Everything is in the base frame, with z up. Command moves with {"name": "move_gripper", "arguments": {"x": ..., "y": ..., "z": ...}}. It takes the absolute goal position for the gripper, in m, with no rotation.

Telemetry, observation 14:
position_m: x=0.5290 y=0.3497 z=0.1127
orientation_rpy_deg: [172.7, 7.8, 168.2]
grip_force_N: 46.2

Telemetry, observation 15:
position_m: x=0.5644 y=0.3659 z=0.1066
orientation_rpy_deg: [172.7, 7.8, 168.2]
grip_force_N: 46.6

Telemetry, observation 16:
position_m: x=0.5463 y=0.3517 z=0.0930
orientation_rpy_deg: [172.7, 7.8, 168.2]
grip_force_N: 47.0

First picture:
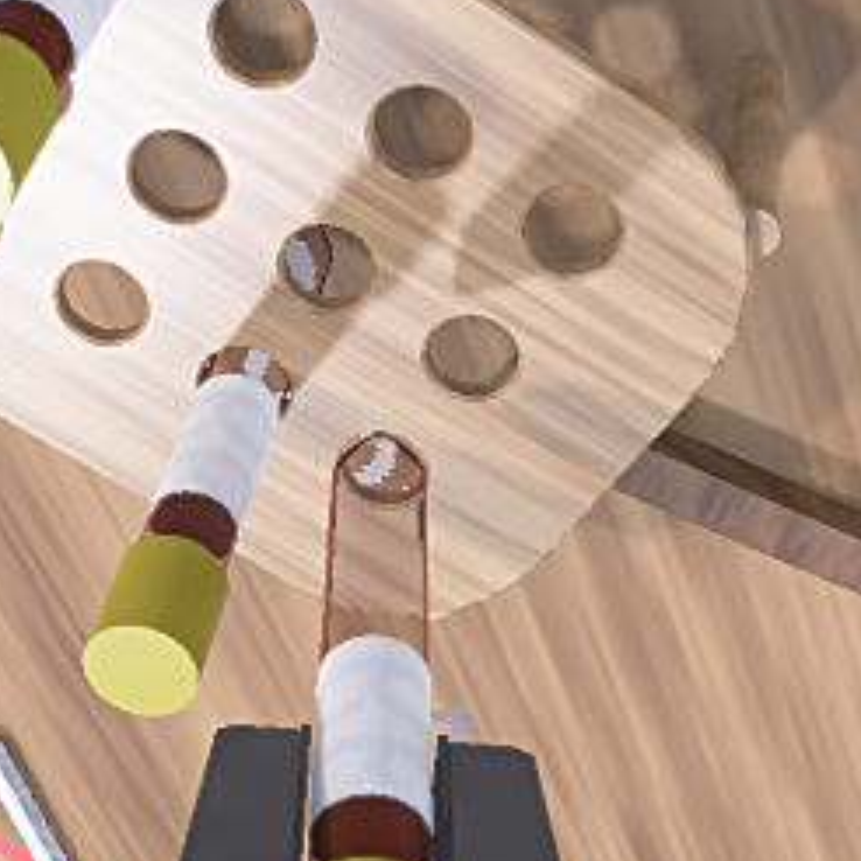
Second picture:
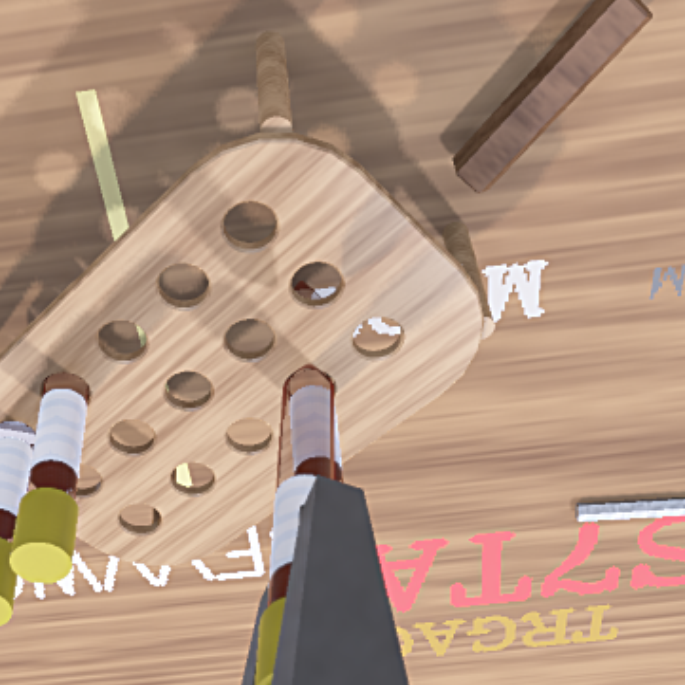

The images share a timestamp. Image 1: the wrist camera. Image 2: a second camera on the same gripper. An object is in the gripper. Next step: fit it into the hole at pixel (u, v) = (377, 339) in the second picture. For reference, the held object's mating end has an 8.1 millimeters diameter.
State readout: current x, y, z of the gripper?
x=0.5463 y=0.3517 z=0.0930
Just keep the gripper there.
{"name": "move_gripper", "arguments": {"x": 0.5463, "y": 0.3517, "z": 0.0930}}
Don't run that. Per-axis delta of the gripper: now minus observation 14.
x=0.0173 y=0.0020 z=-0.0197
